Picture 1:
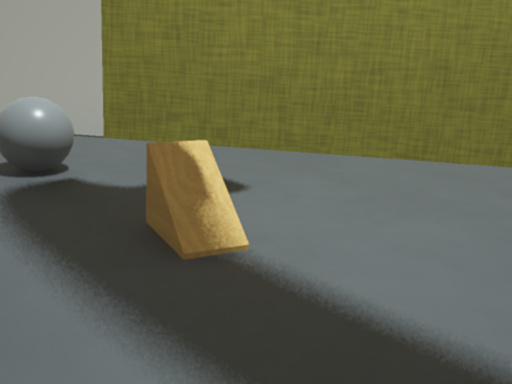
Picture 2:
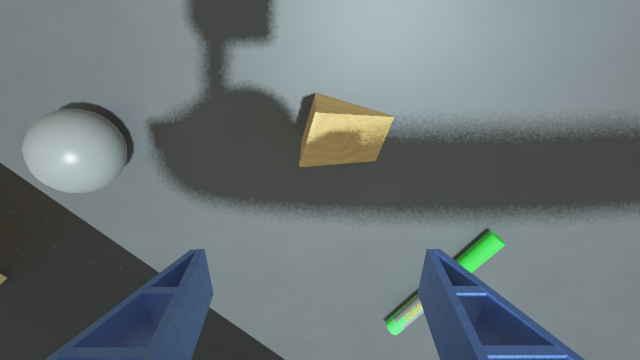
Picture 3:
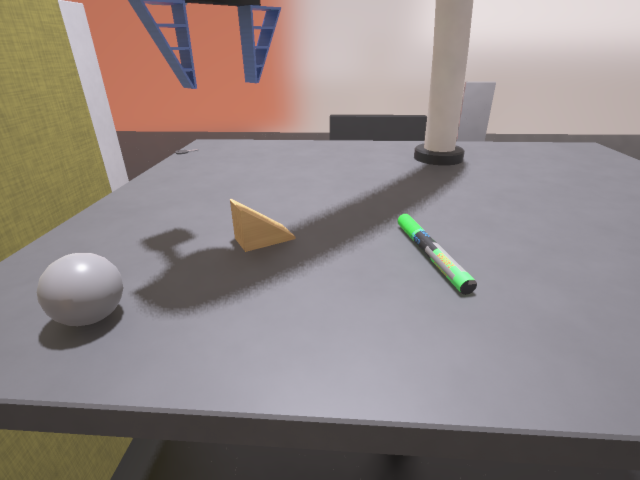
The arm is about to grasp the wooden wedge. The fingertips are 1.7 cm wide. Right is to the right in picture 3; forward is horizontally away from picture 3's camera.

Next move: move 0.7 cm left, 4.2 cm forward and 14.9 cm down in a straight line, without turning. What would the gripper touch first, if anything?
Nothing
